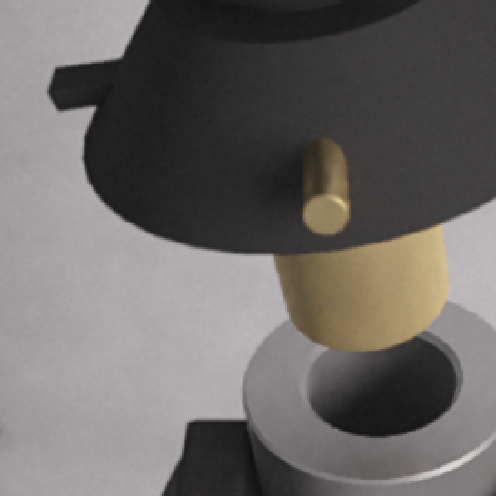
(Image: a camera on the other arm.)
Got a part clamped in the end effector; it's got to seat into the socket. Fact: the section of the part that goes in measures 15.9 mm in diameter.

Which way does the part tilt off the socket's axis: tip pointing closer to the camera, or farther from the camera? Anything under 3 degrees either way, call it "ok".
ok

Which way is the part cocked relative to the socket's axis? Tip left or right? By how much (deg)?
Right, 4.9 degrees

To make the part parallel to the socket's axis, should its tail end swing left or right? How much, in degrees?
Right, 4.9 degrees

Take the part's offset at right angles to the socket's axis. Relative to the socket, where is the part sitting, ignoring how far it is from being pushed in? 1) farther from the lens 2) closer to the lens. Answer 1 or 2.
2

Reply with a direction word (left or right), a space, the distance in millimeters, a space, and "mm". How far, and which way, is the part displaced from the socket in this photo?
left 0.6 mm

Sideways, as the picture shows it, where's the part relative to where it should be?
Too far left
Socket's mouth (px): (380, 377)
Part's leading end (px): (368, 299)
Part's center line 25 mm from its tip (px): (321, 49)
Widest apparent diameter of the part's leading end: 154 px
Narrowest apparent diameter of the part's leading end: 97 px
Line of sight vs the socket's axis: 46.5 degrees
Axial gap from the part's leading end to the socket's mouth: 12.3 mm
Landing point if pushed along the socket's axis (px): (375, 390)
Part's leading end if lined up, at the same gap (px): (374, 286)
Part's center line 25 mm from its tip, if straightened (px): (348, 50)
